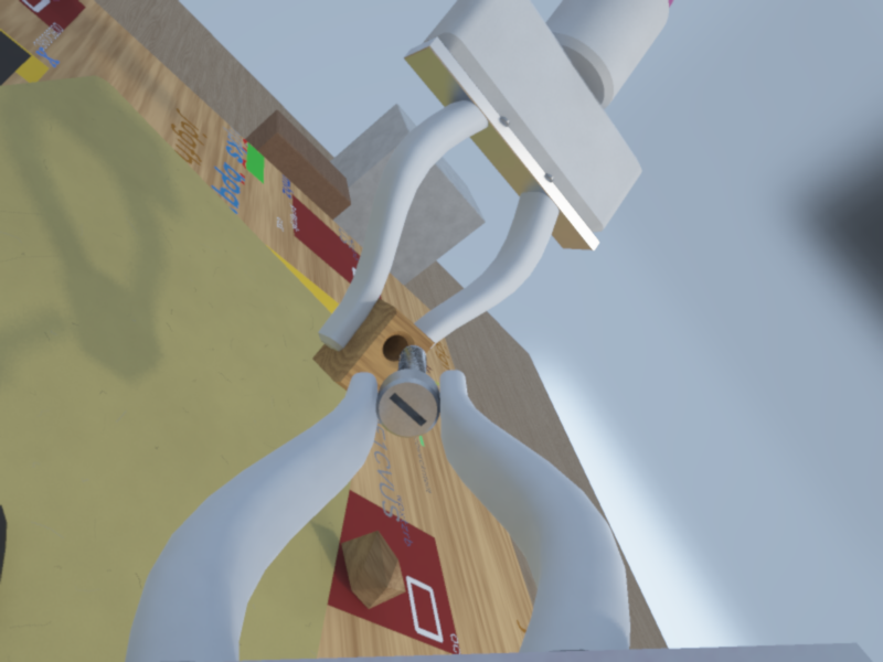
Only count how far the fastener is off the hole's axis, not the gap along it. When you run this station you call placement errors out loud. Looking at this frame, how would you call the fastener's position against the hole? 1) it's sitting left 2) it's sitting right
1
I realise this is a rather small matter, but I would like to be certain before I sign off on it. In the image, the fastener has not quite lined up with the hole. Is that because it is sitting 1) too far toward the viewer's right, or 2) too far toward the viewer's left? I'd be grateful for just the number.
2
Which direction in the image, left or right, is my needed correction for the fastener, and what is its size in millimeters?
Right, 1 mm
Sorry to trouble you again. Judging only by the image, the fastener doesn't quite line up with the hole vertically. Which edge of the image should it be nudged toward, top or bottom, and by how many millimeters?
Bottom, 2 mm
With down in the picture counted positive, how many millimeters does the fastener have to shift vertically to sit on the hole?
2 mm
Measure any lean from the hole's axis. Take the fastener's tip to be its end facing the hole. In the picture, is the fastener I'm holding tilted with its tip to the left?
No
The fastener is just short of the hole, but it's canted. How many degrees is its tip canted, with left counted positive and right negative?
-26°
